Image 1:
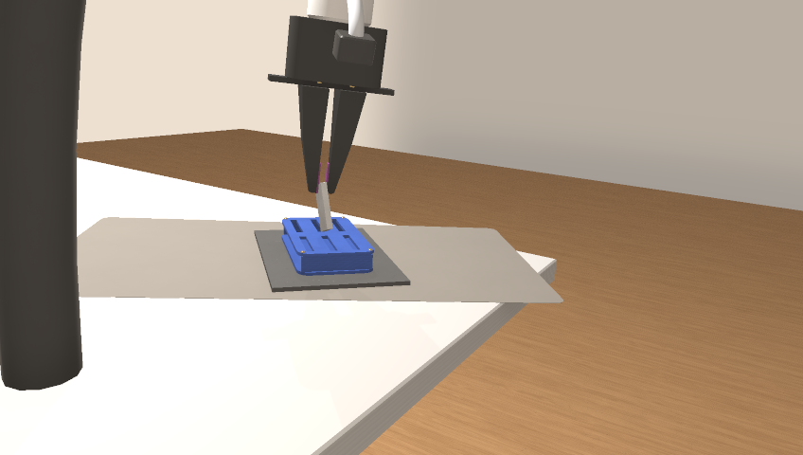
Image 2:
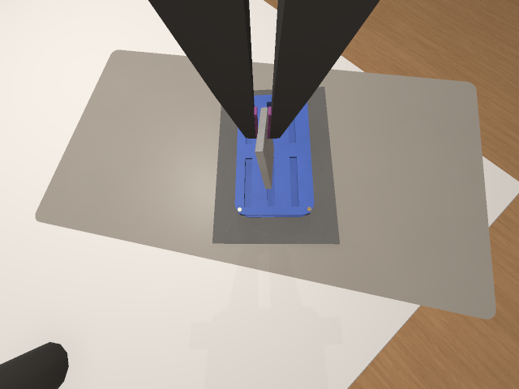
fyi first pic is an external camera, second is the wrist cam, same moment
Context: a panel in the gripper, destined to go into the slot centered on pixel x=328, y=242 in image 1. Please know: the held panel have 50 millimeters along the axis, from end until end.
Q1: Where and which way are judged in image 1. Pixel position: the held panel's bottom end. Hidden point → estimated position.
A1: [326, 230]

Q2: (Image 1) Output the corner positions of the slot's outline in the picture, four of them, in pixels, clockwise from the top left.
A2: [320, 235], [327, 235], [337, 250], [330, 250]

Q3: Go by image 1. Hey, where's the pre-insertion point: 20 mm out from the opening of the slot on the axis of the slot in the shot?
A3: [329, 225]

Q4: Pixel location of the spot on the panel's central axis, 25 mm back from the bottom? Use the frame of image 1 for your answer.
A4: [323, 207]

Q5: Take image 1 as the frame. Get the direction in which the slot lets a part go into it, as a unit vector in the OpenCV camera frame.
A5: [-0.06, 0.96, 0.26]

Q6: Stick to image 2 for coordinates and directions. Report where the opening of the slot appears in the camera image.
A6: [270, 181]

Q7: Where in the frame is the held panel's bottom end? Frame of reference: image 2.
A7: [270, 167]

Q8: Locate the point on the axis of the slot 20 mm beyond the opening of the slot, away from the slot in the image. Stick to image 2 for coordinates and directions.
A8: [270, 175]

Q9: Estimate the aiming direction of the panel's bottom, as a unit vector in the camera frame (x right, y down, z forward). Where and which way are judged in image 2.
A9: [0.17, 0.54, 0.82]

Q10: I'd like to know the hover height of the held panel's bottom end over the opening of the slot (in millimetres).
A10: 10.8

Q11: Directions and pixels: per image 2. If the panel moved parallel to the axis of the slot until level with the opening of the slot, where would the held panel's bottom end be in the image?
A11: [270, 170]

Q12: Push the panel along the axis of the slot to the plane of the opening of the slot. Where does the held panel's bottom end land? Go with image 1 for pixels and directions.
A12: [326, 239]

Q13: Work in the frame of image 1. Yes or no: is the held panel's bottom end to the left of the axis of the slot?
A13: Yes

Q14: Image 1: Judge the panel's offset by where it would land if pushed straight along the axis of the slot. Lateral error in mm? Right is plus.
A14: -2.9 mm

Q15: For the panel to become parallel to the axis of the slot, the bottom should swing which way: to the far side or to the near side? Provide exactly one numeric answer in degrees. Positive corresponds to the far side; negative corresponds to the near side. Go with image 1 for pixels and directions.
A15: 18

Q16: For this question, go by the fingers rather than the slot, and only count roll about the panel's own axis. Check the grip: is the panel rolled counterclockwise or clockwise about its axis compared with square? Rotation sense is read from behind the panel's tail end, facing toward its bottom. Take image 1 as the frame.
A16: Clockwise

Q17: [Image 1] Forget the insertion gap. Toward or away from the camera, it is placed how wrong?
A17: Too far away from the camera

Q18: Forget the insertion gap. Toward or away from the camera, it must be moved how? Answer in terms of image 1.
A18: Toward the camera

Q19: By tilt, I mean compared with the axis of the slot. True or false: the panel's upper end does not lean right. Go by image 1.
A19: true

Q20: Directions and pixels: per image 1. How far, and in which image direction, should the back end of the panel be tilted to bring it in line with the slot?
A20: 10° to the right

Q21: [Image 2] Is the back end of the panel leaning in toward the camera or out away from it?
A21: away

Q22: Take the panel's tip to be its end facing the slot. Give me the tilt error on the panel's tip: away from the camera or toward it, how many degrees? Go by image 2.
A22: Toward the camera, 19°
